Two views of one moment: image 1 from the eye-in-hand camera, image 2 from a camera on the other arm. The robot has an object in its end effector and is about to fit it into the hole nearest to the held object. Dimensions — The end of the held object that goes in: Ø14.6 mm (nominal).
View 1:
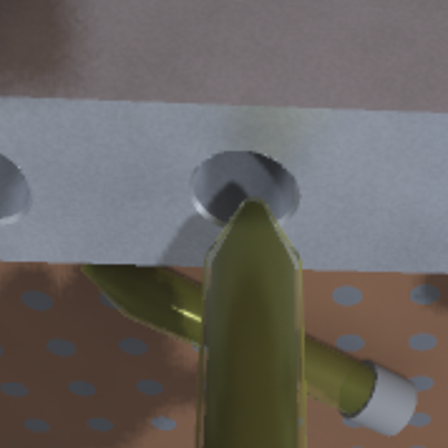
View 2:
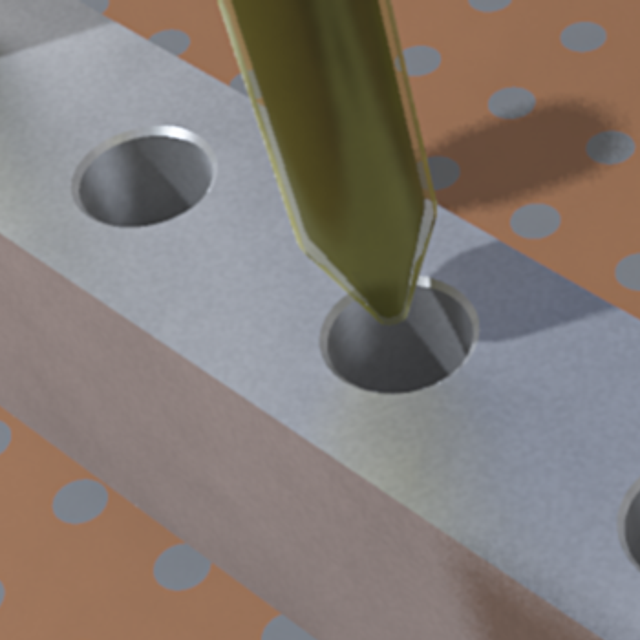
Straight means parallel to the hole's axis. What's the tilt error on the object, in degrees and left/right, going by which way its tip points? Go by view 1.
2° left

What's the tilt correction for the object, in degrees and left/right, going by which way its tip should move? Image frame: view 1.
2° right

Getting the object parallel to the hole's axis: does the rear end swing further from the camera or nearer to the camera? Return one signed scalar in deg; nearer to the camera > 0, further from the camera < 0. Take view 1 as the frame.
-2

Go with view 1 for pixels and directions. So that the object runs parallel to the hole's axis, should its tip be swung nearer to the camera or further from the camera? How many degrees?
2° nearer
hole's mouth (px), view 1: (244, 193)
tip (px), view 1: (254, 205)
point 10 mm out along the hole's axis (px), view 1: (240, 242)
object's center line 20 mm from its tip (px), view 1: (252, 302)
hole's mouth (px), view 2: (399, 333)
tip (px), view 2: (391, 312)
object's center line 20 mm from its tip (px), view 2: (350, 164)
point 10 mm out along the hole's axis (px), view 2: (385, 263)
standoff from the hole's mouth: 2 mm
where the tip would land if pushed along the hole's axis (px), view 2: (393, 323)
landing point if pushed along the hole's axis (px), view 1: (254, 197)

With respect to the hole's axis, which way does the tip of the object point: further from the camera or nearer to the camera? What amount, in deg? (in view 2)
1° nearer
